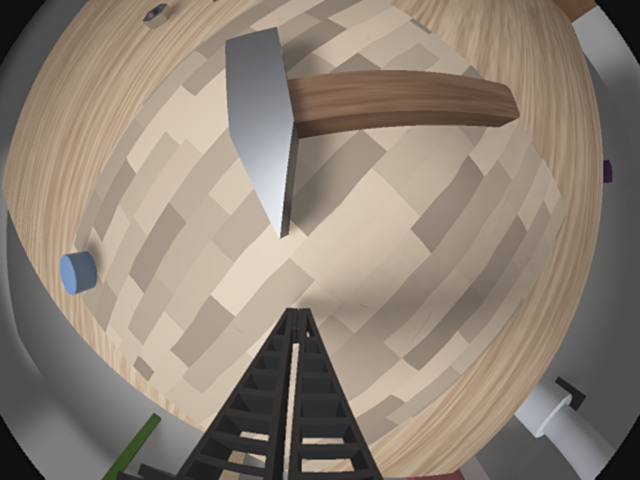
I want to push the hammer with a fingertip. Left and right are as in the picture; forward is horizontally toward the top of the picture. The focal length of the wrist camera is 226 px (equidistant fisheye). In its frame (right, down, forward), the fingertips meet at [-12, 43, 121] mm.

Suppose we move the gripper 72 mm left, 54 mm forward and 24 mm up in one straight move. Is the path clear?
Yes.

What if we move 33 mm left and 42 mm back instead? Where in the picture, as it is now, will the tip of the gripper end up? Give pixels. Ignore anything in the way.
[250, 370]

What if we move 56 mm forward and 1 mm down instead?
[297, 214]

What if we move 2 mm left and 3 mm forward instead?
[294, 311]

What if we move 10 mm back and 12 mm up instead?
[297, 342]
